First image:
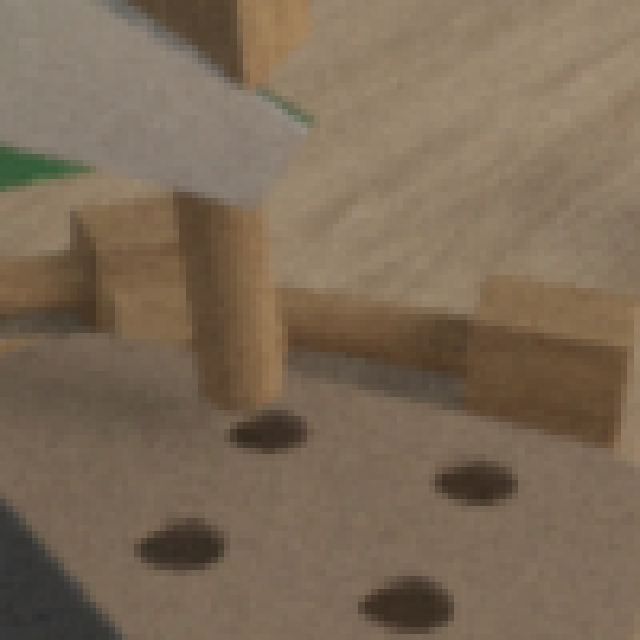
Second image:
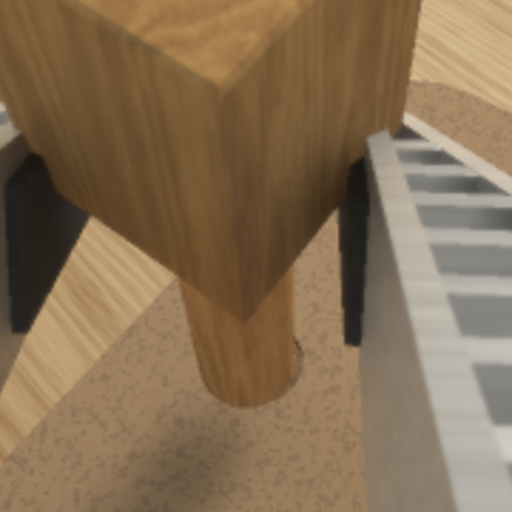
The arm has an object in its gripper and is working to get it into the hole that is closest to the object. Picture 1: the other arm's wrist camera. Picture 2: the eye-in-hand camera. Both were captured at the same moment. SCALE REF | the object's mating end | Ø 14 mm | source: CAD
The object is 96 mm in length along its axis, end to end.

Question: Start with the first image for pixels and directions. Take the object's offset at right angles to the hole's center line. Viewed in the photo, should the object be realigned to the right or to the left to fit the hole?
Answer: Right

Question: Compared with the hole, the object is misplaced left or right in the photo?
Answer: Left

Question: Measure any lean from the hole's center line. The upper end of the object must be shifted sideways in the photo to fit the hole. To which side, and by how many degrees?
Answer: Right, 7.7°

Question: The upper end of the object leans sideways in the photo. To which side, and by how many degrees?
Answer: Left, 7.7°

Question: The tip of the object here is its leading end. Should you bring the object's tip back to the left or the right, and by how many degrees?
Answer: The left, 7.7°
